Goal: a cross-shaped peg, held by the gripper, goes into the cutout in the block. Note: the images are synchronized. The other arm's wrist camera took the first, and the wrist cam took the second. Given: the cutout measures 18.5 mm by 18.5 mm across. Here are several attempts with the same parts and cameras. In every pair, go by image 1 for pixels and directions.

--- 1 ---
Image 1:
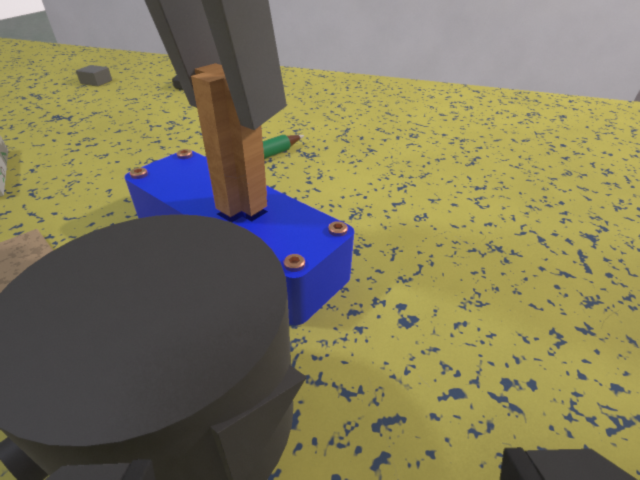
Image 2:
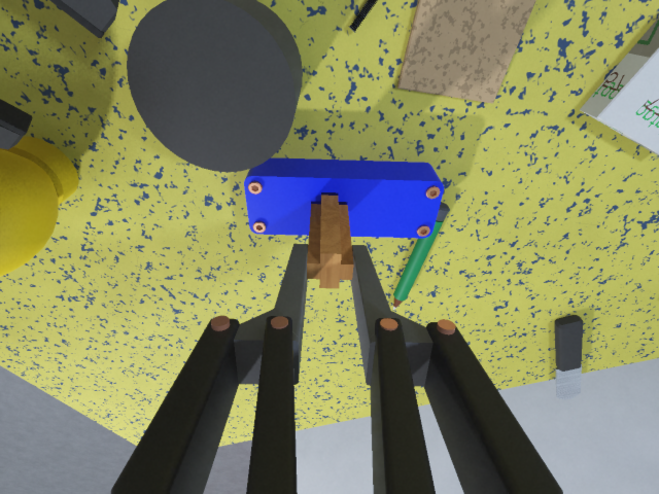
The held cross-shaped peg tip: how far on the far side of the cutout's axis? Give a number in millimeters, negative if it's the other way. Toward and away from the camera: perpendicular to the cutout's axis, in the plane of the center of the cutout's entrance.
0.0

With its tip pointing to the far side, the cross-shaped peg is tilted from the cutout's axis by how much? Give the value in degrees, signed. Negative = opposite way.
0

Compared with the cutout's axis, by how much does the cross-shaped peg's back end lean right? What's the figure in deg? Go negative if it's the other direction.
0
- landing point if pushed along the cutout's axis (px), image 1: (242, 207)
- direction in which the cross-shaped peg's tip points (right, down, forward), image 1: [-0.02, 0.77, 0.64]

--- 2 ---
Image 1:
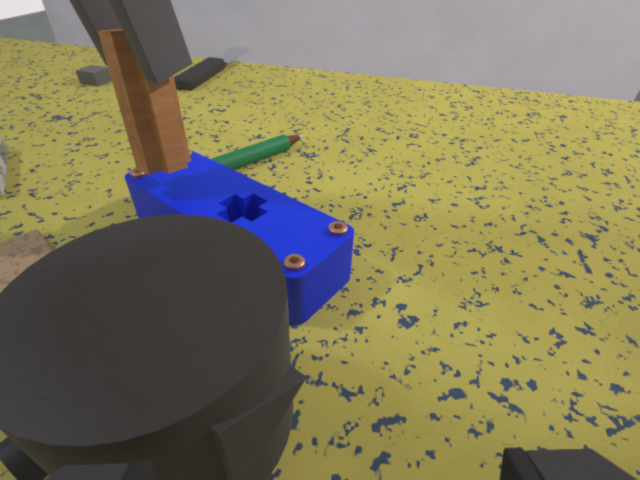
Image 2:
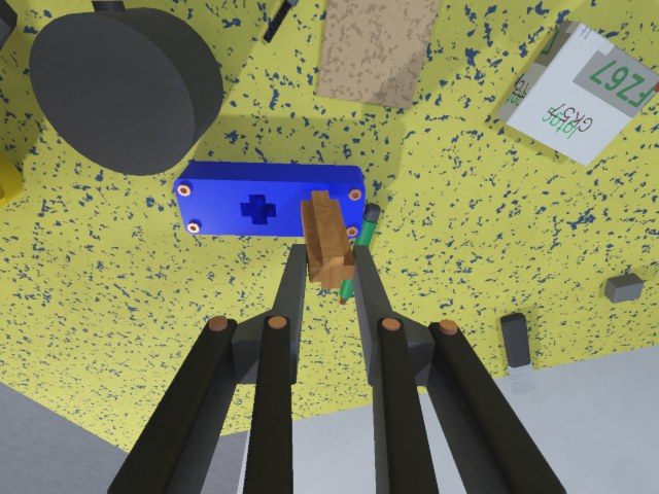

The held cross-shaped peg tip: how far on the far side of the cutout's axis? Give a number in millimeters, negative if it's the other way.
+22.3

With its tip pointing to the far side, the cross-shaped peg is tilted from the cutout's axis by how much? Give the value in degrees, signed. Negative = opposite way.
-9
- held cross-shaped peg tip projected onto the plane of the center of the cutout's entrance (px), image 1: (170, 187)
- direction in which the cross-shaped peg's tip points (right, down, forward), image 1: [0.03, 0.86, 0.51]

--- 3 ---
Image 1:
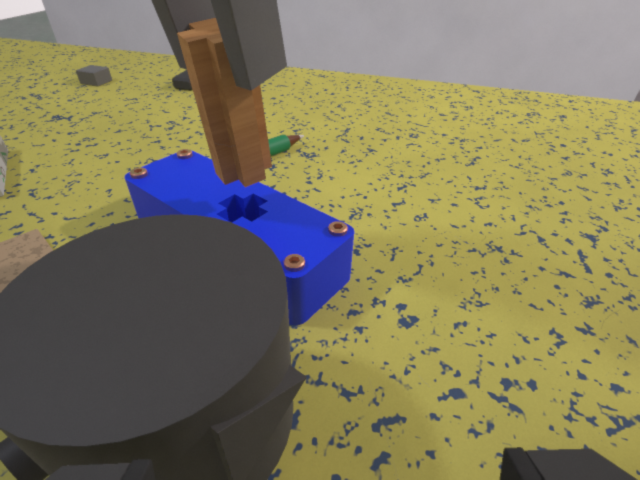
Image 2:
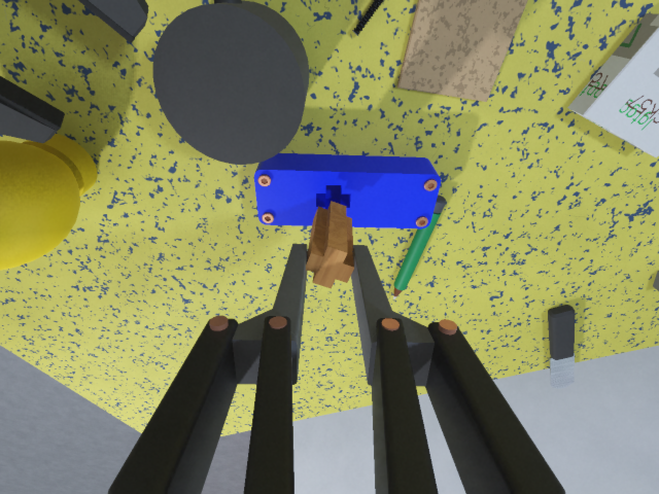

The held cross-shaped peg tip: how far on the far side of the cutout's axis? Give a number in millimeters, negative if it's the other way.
+0.9

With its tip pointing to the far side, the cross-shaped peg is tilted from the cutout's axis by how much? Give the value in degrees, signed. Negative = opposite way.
+7

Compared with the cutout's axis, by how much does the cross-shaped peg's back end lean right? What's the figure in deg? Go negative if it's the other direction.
-4
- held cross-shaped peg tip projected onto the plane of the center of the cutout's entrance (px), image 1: (248, 205)
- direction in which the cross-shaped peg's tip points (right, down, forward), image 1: [0.02, 0.68, 0.73]

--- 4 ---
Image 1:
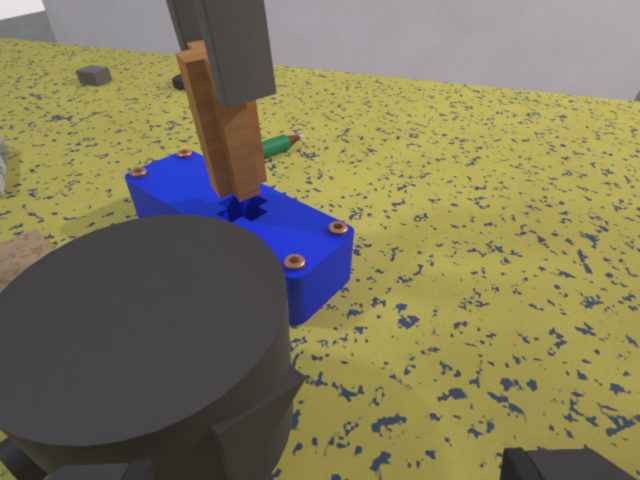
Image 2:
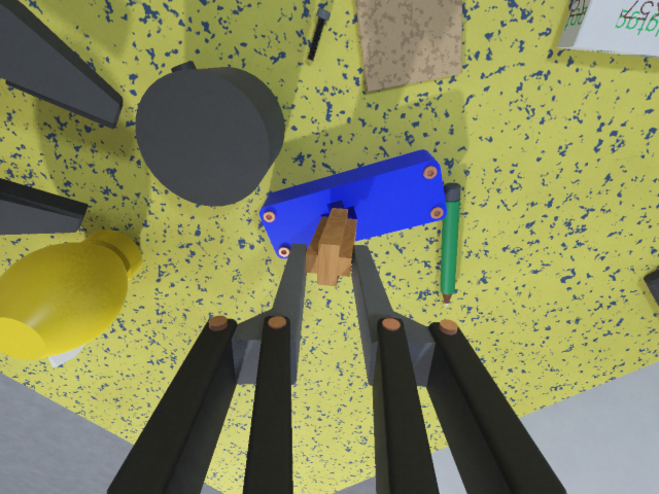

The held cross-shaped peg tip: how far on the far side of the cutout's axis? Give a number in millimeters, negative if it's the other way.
0.0

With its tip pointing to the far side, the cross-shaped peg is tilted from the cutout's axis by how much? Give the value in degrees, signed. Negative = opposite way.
+7

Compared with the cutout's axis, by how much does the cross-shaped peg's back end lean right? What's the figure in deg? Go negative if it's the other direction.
-3
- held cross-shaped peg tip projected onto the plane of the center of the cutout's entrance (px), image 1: (242, 207)
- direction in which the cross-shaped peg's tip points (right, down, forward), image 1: [0.00, 0.68, 0.73]
